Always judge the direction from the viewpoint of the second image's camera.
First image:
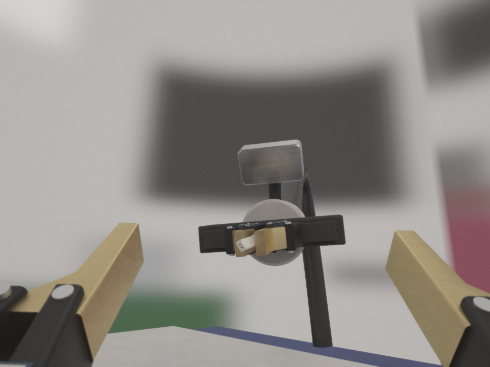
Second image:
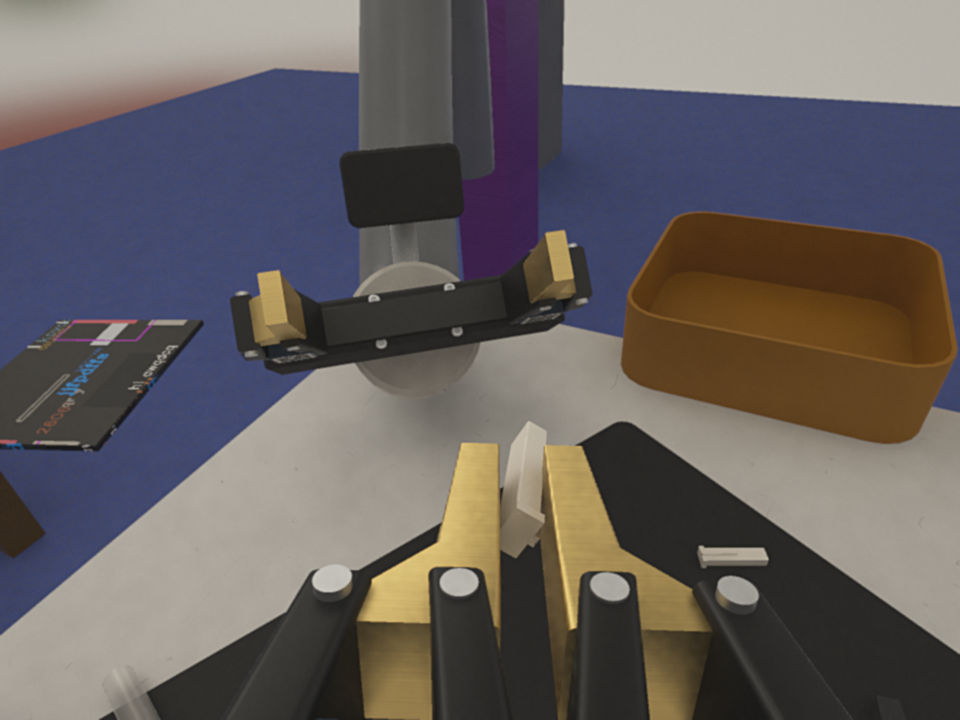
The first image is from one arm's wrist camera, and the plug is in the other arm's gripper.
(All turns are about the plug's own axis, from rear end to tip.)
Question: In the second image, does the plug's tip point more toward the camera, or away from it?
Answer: away
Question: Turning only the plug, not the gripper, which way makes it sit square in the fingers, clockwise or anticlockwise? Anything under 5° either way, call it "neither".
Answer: anticlockwise
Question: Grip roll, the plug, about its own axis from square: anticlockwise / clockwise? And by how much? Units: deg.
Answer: clockwise, 29°
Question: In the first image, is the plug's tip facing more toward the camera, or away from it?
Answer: toward
